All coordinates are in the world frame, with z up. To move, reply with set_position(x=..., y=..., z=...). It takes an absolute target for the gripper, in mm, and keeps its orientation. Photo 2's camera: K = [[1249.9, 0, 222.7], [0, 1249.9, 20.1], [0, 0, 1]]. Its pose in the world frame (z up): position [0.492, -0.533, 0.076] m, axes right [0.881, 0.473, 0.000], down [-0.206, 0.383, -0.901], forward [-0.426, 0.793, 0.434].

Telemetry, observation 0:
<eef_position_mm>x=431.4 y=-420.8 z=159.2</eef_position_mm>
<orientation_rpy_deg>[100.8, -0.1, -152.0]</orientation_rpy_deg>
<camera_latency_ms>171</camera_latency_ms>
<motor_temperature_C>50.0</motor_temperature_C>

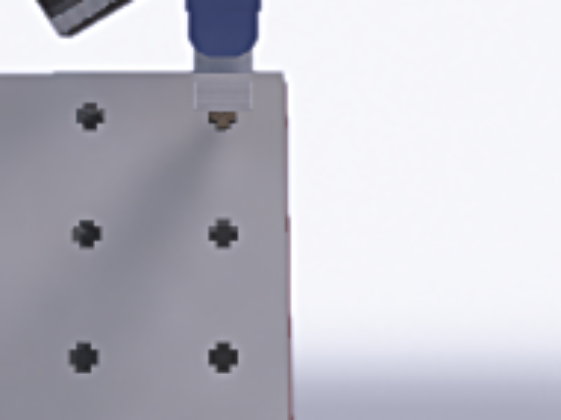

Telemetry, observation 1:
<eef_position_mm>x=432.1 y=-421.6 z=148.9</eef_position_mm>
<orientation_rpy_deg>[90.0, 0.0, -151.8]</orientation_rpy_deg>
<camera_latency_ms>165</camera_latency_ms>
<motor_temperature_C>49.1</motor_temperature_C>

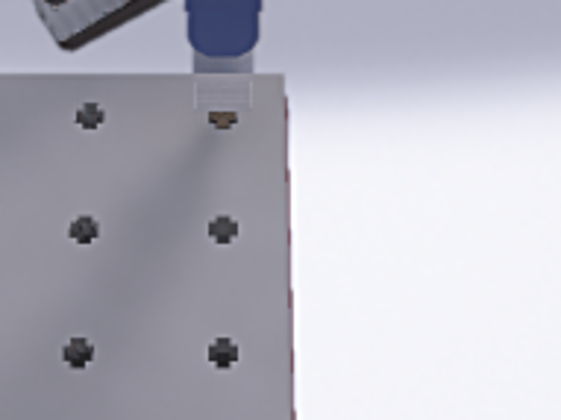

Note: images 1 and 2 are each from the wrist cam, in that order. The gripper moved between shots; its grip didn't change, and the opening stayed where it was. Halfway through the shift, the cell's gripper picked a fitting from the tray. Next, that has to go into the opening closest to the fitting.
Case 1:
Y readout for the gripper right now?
-421.6

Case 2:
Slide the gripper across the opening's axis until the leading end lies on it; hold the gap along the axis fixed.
set_position(x=432.1, y=-421.6, z=148.9)

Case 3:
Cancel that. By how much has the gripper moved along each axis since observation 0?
x=0.7 y=-0.8 z=-10.3

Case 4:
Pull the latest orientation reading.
[90.0, 0.0, -151.8]
